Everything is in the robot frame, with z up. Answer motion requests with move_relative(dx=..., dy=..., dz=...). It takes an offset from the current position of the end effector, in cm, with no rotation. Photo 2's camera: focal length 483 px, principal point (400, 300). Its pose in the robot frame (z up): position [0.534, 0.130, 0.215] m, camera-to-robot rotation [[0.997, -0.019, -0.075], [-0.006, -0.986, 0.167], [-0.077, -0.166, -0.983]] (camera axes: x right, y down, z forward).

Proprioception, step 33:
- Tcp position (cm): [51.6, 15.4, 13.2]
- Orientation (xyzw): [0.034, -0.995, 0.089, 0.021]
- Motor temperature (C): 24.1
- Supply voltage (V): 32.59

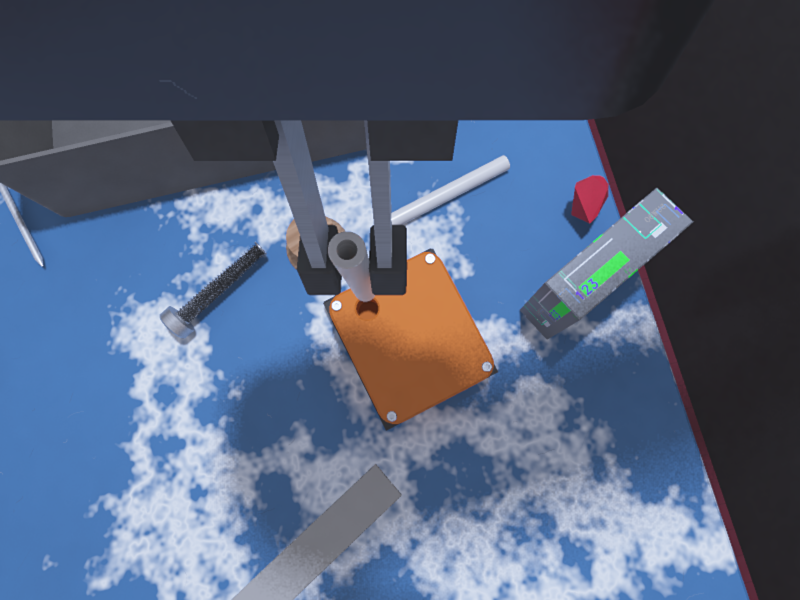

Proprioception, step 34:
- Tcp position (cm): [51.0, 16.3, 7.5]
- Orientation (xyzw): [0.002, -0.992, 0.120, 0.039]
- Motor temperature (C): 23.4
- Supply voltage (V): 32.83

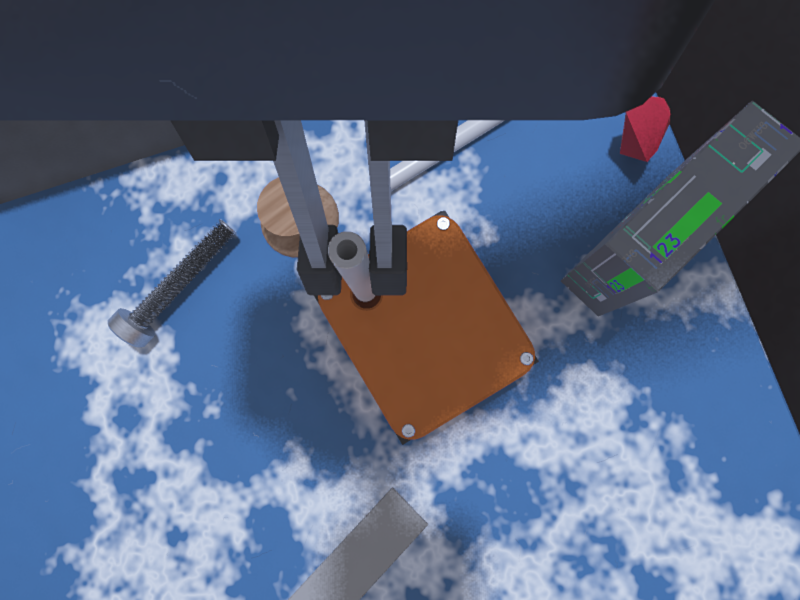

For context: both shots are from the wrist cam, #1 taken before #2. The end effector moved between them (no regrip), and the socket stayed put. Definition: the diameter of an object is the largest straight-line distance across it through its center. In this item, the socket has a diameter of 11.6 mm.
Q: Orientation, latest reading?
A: [0.002, -0.992, 0.120, 0.039]
